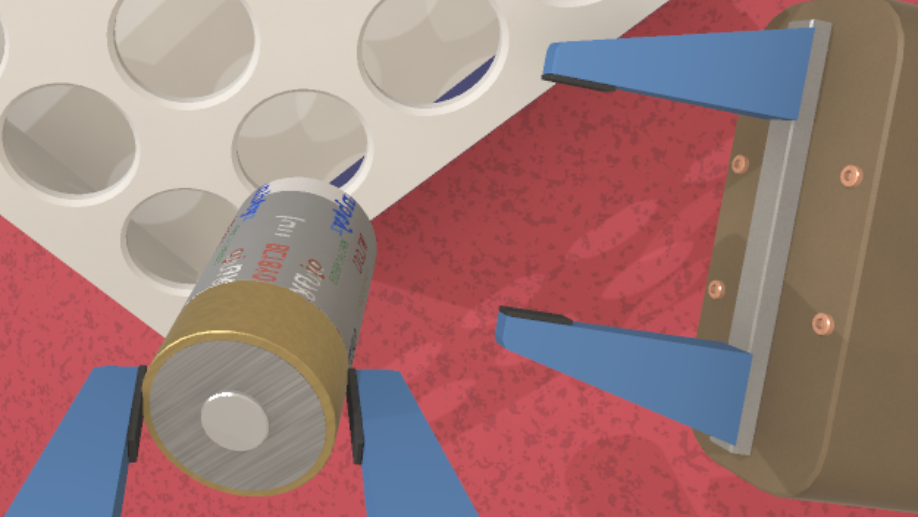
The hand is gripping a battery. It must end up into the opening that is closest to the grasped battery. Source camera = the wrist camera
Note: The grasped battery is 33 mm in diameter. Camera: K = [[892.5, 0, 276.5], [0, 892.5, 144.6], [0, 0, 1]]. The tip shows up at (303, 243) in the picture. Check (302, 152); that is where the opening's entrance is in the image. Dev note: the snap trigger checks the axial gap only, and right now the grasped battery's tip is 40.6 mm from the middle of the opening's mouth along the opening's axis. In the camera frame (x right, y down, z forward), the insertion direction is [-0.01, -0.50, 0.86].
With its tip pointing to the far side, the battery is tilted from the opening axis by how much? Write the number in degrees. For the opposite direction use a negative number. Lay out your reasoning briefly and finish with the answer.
Tip at (303, 243)
50 mm back along its center line: (251, 377)
If it were straight, that would be at (315, 413)
The difference has a component of 32.0 px to the near side
At about 4.12 px/mm, that's 32.0 / 4.12 = 7.8 mm
Its tail end leans asin(7.8 / 50) = 9° that way, so its tip points to the far side
Answer: 9

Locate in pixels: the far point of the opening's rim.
(306, 207)

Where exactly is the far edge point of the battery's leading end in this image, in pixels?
(306, 306)

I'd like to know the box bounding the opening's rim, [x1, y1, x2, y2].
[237, 94, 368, 207]

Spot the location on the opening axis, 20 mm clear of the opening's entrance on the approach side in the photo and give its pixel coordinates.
(305, 194)

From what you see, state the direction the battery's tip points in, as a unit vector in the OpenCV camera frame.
[0.21, -0.37, 0.91]

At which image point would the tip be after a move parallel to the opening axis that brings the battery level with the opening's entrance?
(297, 151)
